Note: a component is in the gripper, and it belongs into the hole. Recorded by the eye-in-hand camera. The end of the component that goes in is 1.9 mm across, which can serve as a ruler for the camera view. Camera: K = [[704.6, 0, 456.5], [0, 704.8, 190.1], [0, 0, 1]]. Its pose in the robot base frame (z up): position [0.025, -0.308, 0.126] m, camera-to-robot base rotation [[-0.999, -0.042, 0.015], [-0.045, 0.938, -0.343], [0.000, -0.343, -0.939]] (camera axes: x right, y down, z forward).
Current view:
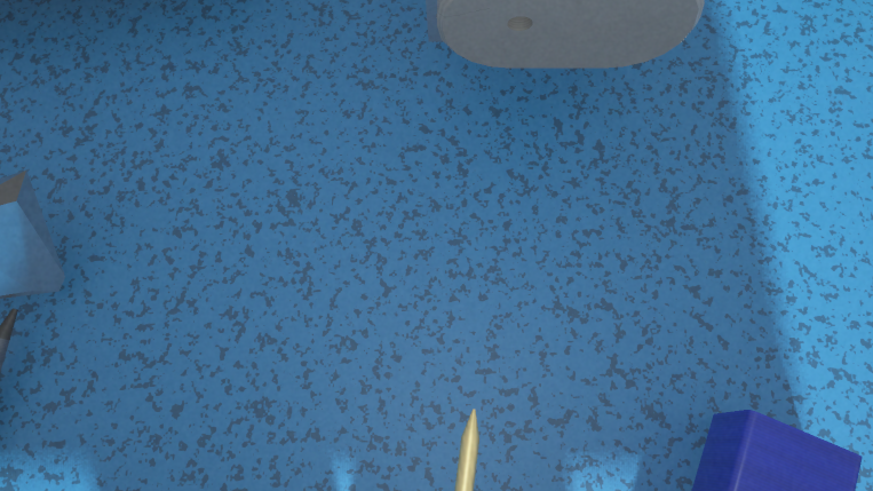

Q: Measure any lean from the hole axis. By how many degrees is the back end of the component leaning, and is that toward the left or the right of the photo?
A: 7.9°, toward the left.

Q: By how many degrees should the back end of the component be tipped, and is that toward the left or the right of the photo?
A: 7.9°, toward the right.

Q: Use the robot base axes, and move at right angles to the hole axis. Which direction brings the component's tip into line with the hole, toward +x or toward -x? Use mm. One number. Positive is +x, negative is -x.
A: -6.0

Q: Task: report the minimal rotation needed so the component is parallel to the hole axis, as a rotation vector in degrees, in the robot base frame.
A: [3, 0, 8]

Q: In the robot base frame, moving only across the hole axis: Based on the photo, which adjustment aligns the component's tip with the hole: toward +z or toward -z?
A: +z

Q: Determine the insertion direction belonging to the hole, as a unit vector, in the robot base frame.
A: [0.04, -1.00, 0.00]

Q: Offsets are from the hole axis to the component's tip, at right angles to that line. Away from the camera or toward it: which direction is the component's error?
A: Away from the camera.

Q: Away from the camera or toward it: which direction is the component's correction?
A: Toward the camera.

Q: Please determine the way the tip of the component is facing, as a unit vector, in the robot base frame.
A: [-0.09, -0.99, 0.06]
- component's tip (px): x=474, y=409
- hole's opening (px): x=519, y=23
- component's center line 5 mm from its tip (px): x=467, y=461
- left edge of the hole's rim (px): x=507, y=24
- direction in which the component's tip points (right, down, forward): [0.13, -0.95, 0.29]
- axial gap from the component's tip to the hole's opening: 45.0 mm
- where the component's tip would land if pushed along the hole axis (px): x=471, y=29
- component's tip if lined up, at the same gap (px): x=533, y=408
